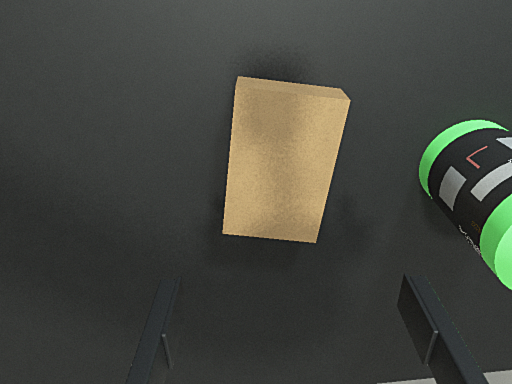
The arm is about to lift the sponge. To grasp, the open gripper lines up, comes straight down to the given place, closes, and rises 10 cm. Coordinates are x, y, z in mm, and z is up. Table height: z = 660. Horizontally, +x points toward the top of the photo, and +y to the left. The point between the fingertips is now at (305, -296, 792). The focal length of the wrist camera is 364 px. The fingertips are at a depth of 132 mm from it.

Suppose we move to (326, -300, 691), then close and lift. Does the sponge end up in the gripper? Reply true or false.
false
